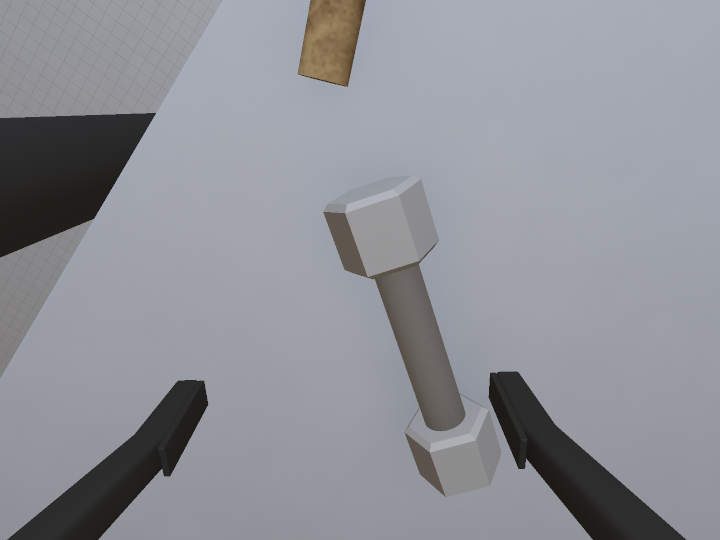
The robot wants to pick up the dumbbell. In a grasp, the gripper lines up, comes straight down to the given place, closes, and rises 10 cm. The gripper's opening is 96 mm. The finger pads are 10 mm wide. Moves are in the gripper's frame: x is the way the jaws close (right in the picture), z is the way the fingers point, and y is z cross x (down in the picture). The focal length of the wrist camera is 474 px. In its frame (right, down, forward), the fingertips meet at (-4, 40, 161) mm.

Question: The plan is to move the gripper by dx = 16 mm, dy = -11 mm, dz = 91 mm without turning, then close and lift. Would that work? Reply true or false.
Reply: false
